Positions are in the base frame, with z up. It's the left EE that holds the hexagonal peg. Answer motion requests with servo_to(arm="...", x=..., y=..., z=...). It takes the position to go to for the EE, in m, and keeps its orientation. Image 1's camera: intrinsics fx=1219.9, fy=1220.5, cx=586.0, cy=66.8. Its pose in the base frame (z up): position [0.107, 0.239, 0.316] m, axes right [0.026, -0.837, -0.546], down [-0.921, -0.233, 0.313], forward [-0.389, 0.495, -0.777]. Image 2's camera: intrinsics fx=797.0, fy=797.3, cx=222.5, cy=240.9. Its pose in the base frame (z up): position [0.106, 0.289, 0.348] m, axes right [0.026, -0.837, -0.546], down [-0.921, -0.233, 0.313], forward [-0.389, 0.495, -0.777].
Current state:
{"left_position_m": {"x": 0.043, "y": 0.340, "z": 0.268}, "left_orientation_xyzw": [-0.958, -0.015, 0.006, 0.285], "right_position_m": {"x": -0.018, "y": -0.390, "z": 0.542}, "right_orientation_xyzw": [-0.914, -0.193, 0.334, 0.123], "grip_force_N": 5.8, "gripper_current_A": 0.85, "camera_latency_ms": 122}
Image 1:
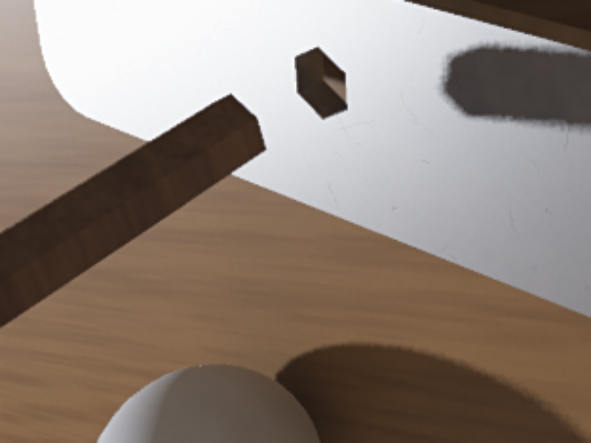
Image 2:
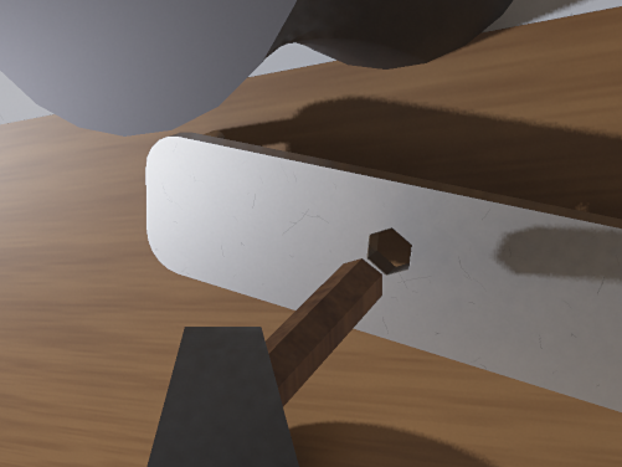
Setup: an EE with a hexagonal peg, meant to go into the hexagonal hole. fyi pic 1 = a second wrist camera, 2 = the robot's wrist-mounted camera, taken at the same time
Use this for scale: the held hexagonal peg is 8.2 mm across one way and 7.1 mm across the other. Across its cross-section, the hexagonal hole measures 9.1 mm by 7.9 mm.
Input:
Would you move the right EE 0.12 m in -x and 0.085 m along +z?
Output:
servo_to(arm="right", x=-0.138, y=-0.390, z=0.627)
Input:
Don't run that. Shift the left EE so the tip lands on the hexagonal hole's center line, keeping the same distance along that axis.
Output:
servo_to(arm="left", x=0.043, y=0.341, z=0.268)
